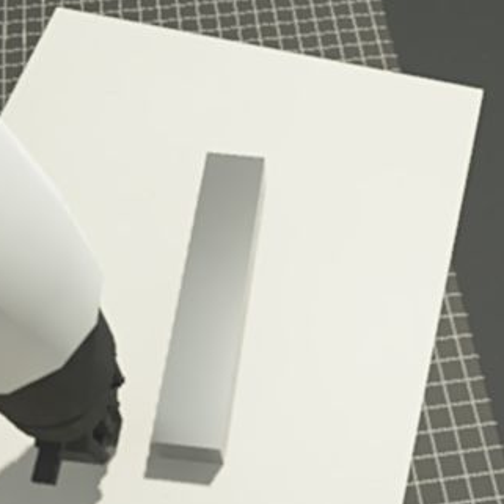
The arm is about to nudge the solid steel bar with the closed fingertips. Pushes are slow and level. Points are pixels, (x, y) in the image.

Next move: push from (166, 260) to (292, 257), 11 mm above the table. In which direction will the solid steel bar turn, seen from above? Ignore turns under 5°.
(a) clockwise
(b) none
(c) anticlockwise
a
